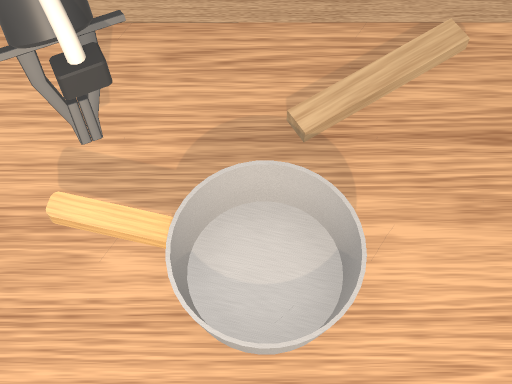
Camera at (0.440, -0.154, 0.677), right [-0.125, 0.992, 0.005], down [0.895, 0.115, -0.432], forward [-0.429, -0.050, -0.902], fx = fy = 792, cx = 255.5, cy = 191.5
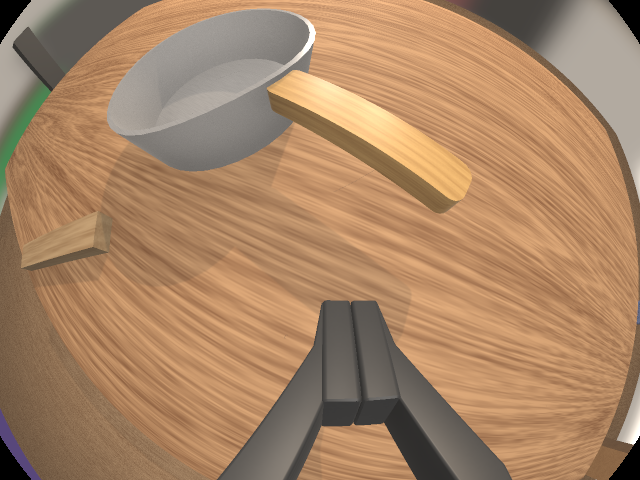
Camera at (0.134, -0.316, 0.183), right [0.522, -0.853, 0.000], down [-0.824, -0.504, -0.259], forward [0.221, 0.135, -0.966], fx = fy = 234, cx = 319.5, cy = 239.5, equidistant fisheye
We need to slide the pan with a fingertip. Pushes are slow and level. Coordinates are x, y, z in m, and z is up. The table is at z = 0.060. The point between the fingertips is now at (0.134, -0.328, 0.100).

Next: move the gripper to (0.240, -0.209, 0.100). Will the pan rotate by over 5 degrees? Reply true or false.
true

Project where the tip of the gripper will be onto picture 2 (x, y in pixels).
(264, 57)

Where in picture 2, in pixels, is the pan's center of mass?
(219, 87)

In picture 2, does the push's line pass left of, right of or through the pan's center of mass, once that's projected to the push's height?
Right of it
